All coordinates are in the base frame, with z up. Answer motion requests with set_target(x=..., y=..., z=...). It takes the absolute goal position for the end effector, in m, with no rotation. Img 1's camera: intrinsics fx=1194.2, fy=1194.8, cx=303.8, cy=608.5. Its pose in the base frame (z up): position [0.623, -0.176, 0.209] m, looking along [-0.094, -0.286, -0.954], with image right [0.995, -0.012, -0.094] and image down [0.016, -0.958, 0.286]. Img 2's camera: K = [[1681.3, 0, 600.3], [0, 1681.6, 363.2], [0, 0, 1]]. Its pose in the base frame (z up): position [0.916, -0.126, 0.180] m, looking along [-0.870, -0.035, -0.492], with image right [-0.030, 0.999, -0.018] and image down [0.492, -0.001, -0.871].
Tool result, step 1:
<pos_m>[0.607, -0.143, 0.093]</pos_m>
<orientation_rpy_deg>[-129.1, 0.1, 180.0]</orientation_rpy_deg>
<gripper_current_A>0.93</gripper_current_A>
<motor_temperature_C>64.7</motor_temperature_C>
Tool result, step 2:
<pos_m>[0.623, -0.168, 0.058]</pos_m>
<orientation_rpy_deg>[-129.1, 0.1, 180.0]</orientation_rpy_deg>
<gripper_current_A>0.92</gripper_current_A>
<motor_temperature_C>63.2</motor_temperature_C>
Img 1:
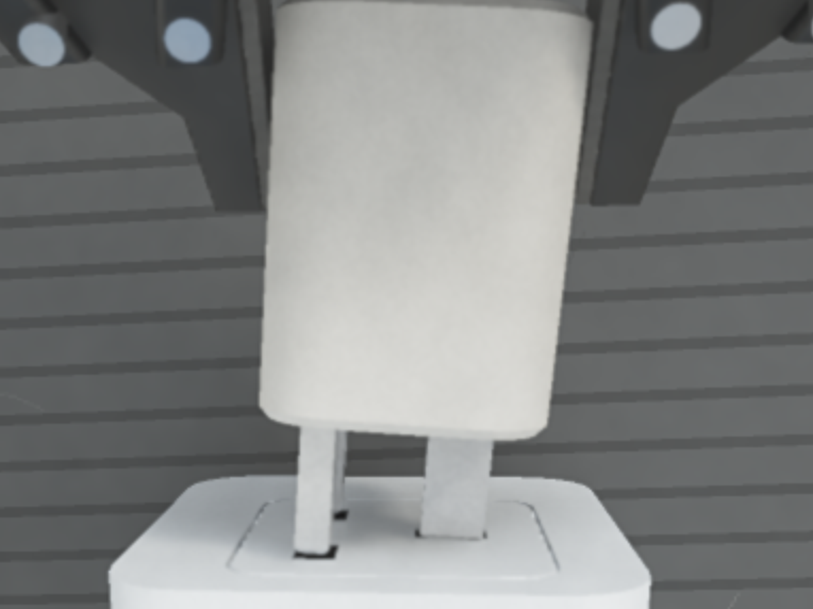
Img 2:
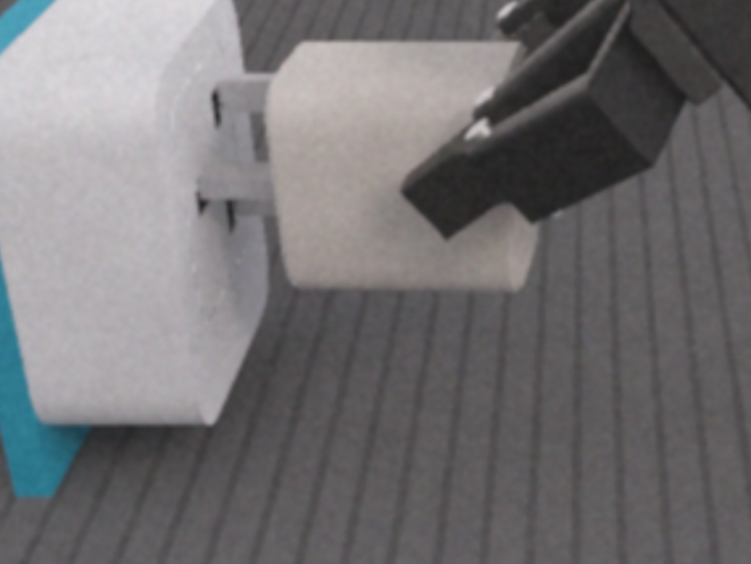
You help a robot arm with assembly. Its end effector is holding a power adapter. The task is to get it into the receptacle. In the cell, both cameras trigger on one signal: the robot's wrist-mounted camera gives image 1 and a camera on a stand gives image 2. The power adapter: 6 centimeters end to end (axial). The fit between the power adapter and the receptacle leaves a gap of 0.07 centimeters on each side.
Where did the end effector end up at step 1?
[0.607, -0.143, 0.093]
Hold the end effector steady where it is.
set_target(x=0.623, y=-0.168, z=0.058)
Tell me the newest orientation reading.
[-129.1, 0.1, 180.0]
